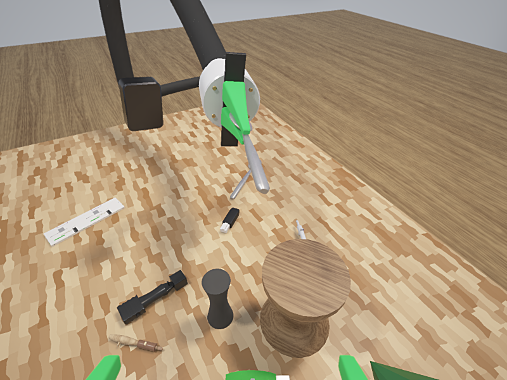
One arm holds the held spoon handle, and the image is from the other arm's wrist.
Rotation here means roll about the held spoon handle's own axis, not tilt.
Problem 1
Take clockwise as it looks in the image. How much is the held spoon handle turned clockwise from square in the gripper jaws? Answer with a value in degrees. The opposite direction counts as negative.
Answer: 23

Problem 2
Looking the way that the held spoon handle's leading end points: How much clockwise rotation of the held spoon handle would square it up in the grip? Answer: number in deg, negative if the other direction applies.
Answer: 23
